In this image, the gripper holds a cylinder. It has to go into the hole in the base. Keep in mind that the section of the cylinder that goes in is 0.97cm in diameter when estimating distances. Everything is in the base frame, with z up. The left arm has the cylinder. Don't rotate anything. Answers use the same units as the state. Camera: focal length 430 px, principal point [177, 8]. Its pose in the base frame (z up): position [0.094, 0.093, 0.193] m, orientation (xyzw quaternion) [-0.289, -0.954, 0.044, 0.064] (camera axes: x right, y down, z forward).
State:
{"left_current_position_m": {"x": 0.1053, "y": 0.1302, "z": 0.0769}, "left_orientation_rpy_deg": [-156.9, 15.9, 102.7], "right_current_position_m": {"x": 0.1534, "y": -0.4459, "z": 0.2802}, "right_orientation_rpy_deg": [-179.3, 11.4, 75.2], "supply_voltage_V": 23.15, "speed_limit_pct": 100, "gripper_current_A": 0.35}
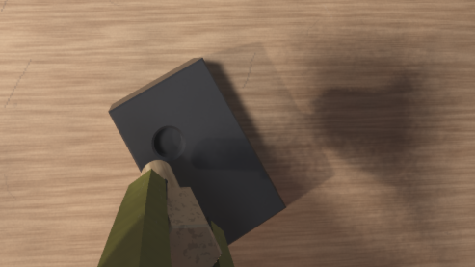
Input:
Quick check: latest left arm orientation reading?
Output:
[-156.9, 15.9, 102.7]
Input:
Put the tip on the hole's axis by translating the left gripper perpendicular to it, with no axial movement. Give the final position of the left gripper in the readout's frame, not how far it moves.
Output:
{"x": 0.0977, "y": 0.1275, "z": 0.0769}
